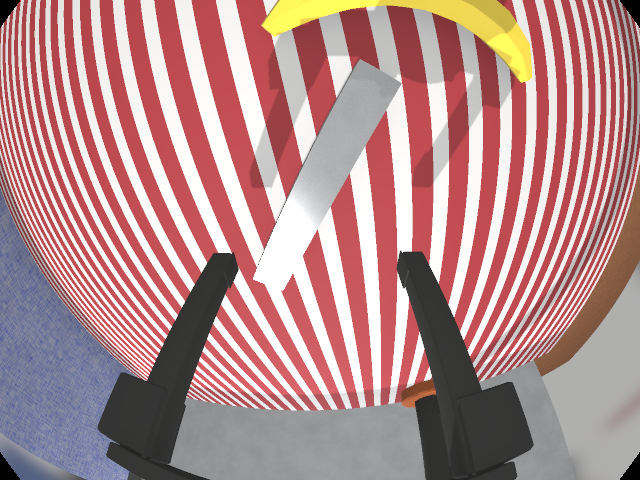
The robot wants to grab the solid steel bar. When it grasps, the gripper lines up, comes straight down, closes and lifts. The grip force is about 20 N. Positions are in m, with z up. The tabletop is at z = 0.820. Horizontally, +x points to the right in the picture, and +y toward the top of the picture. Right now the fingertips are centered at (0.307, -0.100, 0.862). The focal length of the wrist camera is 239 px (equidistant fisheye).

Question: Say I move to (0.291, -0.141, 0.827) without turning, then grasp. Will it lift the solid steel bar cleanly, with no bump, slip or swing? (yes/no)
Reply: no
